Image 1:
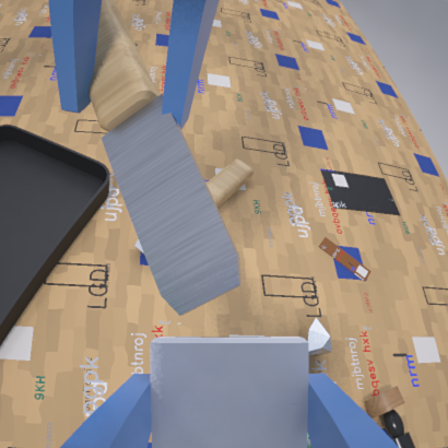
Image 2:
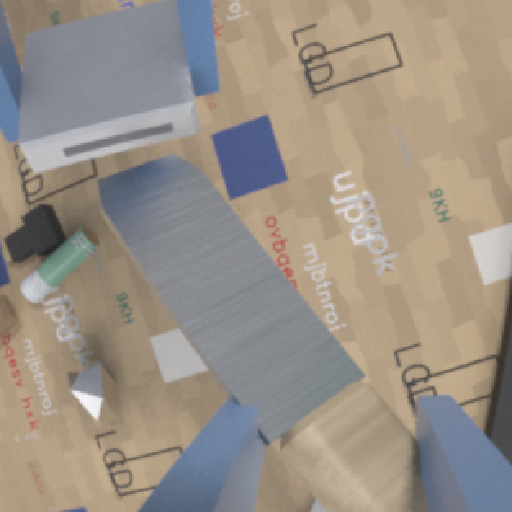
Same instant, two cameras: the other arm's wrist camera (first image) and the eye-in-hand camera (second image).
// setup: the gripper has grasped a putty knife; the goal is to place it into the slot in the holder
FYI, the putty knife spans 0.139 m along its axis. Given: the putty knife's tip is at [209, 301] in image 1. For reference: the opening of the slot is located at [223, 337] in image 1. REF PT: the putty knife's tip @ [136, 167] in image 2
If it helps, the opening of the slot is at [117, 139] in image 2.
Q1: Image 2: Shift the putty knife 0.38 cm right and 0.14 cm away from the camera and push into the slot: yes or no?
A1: No. That move goes the wrong way. Tilt the putty knife's back end 24.2° left and 2.8° towards the camera, pivoting on its tip. Twist it 21.9° counterclockwise, as seen from its back end. Move the putty knife 0.38 cm left and 0.14 cm away from the camera. Then push it straight in.

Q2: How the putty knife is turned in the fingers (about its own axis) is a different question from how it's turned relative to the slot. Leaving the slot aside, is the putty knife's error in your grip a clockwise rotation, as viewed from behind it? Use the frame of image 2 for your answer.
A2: Yes

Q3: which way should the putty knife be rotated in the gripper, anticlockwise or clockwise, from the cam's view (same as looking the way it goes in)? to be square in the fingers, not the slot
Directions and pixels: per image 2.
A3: anticlockwise

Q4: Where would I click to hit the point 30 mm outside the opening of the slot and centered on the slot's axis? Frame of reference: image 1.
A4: [223, 235]

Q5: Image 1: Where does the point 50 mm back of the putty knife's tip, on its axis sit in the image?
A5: [150, 161]

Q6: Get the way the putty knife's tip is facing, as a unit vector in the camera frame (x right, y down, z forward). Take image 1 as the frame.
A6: [0.40, 0.90, -0.16]

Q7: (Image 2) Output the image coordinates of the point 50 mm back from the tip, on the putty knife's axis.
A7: [260, 335]

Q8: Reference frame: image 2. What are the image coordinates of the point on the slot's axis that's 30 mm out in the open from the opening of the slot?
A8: [128, 242]

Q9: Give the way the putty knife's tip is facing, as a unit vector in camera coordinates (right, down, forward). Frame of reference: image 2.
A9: [-0.63, -0.75, 0.21]

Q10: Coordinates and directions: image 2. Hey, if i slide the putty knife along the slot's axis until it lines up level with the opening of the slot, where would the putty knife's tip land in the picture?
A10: [132, 134]

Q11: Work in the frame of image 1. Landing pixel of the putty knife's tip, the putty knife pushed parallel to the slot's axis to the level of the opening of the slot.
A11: [209, 337]

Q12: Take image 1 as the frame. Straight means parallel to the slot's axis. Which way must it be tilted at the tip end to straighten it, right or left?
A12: left

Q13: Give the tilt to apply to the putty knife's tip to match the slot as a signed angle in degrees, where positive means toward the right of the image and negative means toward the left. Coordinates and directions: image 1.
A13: -23.1°
